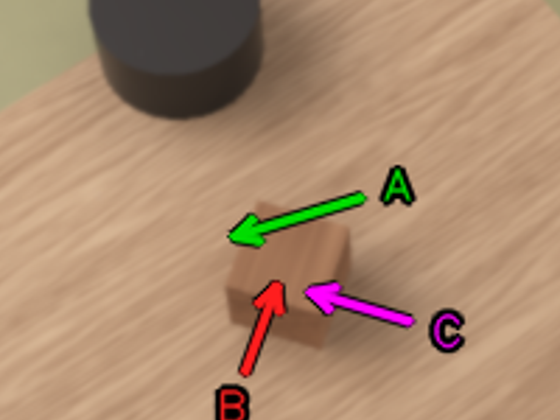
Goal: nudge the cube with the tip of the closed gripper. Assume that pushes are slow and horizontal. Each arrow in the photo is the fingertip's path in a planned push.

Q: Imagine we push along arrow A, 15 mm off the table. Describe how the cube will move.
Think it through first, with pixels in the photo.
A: The push goes from (360, 198) to (234, 236).
In the photo, it goes mostly left.
The center of mass is at (289, 275).
The push's line passes above the center of mass.
Pushing left, above the center of mass, turns it counterclockwise.
Answer: It slides, and turns counterclockwise by about 30° (seen from above).
